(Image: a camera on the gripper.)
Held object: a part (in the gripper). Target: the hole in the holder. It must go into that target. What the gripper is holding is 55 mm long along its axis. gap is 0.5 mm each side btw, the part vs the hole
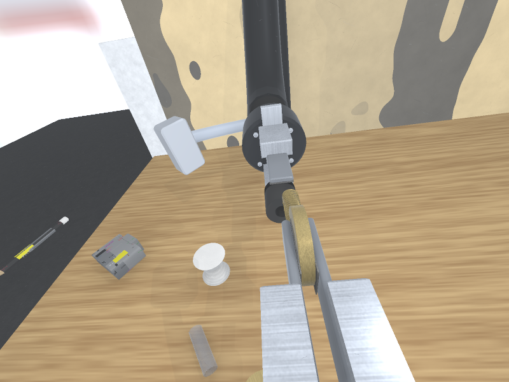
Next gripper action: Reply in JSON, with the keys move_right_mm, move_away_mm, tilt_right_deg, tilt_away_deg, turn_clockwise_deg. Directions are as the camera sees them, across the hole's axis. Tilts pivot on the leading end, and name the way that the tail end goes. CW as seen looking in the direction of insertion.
{"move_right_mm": -6.3, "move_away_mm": 21.8, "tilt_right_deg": 0, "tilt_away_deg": 0, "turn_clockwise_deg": 0}
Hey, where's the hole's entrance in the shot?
(282, 211)
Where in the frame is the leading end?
(289, 194)
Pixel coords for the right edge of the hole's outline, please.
(290, 210)
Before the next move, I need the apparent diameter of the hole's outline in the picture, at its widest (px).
16 px
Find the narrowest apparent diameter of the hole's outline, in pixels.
11 px
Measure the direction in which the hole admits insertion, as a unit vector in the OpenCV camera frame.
[-0.01, -0.63, 0.78]
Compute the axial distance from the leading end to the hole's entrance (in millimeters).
9.0 mm
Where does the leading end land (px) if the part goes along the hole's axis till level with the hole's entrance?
(287, 185)
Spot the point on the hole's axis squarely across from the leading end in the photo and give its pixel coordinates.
(284, 220)
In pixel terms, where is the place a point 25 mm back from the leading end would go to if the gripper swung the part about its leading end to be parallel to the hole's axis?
(296, 226)
